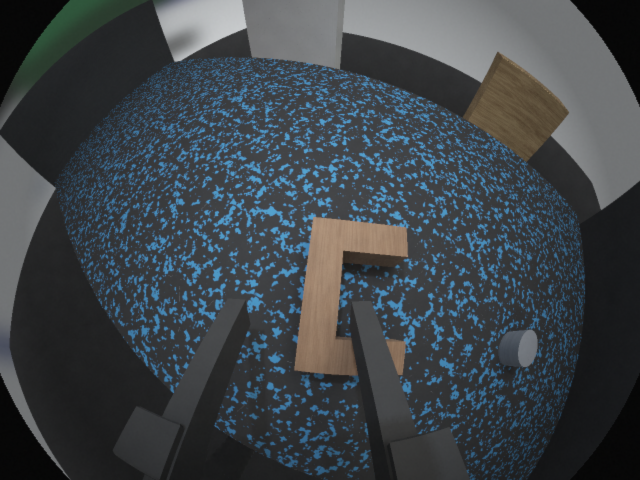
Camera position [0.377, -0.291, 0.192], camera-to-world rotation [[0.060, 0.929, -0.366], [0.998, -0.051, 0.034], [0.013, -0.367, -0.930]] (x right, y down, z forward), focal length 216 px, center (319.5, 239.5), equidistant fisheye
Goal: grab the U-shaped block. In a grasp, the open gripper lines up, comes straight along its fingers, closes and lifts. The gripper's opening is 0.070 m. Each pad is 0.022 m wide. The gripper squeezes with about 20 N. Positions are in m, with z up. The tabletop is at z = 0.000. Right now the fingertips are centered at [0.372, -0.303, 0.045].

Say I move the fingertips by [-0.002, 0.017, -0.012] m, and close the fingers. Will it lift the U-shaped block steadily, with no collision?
Yes

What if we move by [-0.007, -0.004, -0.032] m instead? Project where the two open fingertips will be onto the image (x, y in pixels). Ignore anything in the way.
[255, 305] and [339, 307]

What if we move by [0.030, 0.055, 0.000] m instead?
[330, 353] and [426, 344]

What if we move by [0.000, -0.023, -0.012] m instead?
[225, 312] and [316, 316]

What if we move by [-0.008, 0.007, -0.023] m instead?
[265, 304] and [353, 304]

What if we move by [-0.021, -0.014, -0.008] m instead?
[234, 284] and [327, 286]

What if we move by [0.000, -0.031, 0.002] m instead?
[207, 310] and [303, 317]
